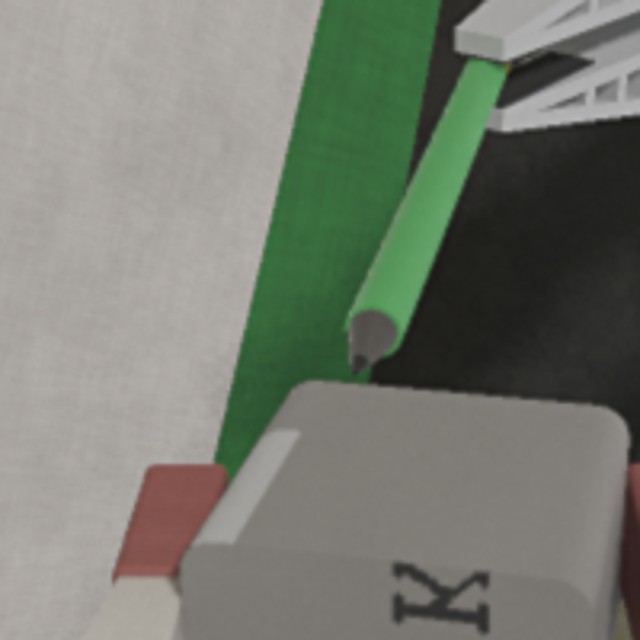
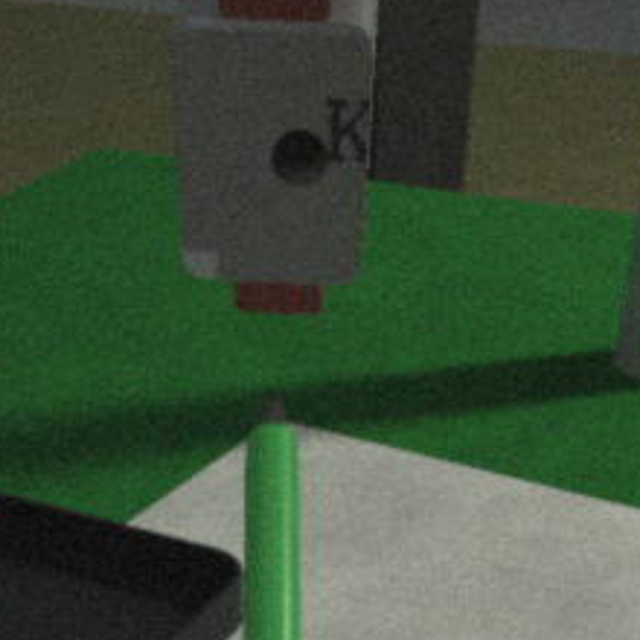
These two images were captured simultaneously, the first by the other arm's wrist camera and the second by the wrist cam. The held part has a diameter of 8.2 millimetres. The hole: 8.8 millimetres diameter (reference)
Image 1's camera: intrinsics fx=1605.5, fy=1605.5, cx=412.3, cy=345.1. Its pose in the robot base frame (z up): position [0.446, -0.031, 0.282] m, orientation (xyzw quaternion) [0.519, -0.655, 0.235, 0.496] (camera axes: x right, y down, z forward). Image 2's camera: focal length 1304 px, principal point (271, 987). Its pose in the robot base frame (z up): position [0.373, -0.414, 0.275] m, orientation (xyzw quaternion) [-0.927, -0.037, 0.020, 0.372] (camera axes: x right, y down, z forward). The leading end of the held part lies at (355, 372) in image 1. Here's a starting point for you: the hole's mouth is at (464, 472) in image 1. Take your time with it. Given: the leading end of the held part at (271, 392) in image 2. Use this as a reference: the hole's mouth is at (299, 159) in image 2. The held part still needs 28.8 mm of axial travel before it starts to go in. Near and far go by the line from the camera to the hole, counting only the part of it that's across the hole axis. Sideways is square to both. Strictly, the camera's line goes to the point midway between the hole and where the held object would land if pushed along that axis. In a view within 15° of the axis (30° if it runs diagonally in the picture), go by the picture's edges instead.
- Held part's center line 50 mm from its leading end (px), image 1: (419, 224)
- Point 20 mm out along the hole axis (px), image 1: (492, 399)
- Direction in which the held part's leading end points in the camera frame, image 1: [-0.18, 0.46, -0.87]
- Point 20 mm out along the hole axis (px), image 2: (290, 235)
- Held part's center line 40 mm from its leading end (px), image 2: (271, 580)
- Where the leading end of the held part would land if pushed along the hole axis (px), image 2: (285, 281)
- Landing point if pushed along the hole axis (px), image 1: (297, 472)
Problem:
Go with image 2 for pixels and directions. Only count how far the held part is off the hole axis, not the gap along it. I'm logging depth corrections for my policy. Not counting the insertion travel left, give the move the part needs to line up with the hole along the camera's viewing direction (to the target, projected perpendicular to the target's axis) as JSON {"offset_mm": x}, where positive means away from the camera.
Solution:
{"offset_mm": -20.1}
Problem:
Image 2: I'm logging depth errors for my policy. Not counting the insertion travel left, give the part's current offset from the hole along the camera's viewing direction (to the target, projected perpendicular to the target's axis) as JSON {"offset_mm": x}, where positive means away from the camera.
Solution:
{"offset_mm": 20.1}
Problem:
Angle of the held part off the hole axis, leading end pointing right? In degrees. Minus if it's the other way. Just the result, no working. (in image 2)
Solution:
-5
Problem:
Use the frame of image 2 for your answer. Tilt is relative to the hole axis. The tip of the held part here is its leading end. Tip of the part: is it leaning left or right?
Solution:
Left.
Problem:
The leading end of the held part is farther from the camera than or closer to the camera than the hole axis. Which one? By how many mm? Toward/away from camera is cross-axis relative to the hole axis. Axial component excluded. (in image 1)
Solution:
Farther, 9.8 mm
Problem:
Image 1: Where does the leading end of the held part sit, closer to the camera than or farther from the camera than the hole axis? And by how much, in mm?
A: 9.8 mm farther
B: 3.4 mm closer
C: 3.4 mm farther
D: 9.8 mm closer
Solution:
A
